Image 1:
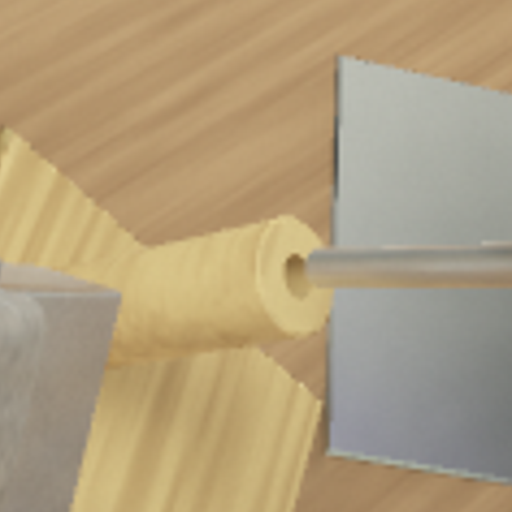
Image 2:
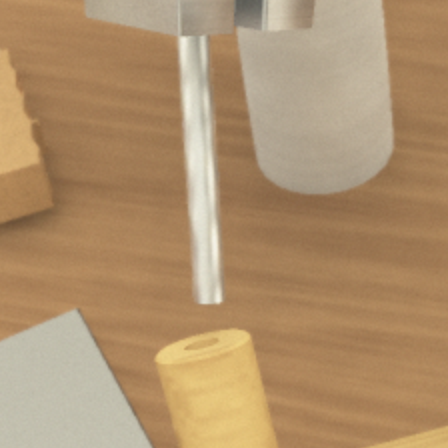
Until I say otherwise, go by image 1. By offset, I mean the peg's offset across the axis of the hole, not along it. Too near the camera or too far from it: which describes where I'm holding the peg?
Too near the camera.
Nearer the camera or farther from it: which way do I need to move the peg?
Farther from it.
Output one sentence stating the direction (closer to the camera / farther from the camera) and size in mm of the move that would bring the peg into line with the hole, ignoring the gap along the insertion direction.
Move it 4.1 mm farther from the camera.
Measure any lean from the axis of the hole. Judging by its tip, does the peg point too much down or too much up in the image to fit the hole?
up
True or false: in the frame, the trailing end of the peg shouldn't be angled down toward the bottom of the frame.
True
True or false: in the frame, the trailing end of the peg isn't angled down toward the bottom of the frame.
False
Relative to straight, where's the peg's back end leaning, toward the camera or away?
It's leaning toward the camera.
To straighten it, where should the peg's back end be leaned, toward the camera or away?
It should be leaned away from the camera.
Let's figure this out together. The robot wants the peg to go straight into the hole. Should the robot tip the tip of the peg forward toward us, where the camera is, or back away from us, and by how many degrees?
Forward toward us, 7 degrees.
